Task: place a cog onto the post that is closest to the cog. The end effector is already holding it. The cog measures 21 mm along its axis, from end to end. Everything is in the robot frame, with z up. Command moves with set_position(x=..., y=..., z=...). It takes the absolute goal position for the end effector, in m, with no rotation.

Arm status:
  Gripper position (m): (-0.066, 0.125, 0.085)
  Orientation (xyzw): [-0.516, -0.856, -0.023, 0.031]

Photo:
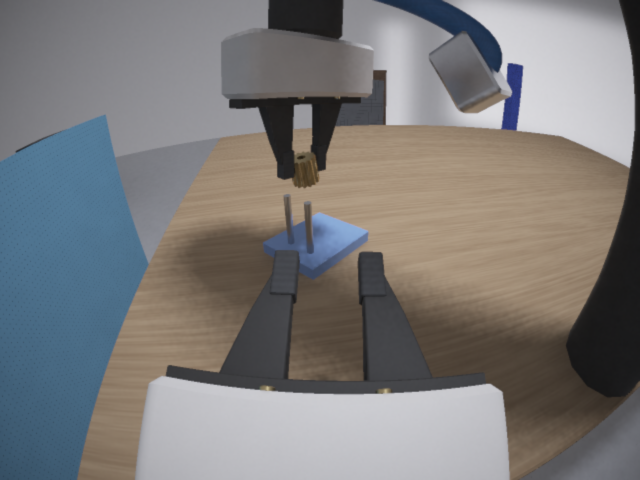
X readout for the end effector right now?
-0.066 m

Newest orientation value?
[-0.516, -0.856, -0.023, 0.031]
